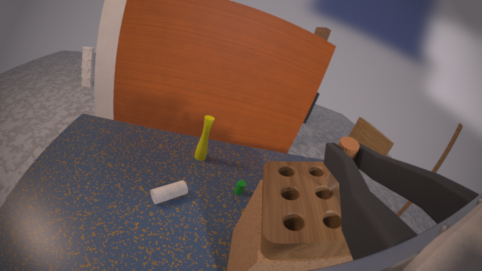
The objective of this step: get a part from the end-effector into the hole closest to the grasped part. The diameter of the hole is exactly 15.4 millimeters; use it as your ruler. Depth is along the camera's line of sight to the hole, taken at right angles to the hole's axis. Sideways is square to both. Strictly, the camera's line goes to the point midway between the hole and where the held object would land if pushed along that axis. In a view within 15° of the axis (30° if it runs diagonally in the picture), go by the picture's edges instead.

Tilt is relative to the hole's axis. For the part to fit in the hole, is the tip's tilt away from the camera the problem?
Yes

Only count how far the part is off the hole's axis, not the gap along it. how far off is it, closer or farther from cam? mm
farther, 2.3 mm

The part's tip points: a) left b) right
a

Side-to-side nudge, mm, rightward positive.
-3.3 mm

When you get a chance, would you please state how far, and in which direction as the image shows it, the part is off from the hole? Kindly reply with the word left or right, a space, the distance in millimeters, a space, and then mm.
right 3.3 mm
